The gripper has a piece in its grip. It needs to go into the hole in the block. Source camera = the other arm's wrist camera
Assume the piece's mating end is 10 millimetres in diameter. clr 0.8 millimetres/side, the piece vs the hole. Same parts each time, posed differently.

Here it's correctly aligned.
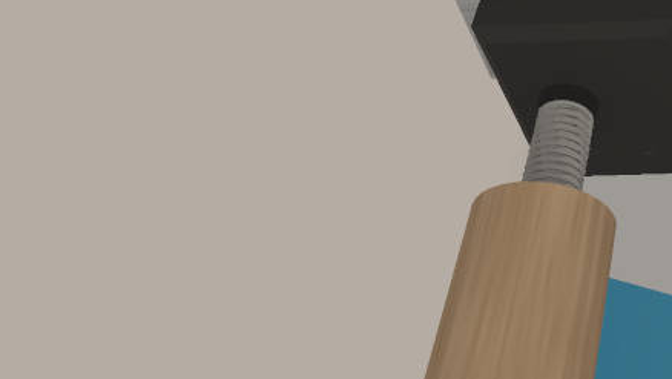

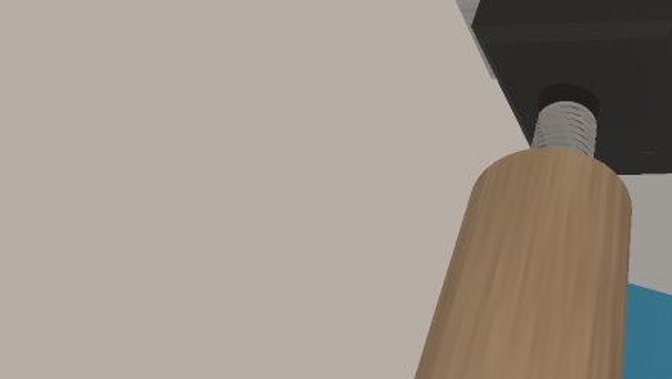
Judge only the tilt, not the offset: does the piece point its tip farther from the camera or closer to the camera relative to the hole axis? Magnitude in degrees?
farther, 18°
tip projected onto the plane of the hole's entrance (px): (575, 86)
